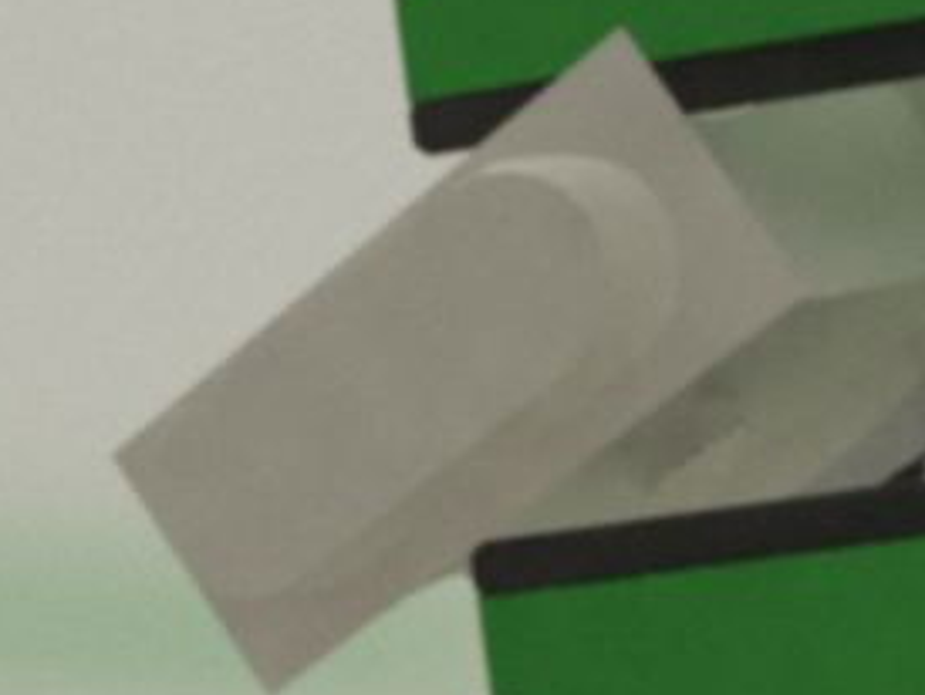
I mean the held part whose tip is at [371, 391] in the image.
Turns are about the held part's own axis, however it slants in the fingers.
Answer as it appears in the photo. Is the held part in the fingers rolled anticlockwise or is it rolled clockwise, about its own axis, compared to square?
Anticlockwise
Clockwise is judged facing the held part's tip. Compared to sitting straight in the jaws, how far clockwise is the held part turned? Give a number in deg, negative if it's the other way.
-28
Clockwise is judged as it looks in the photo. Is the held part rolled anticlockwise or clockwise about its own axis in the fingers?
Anticlockwise
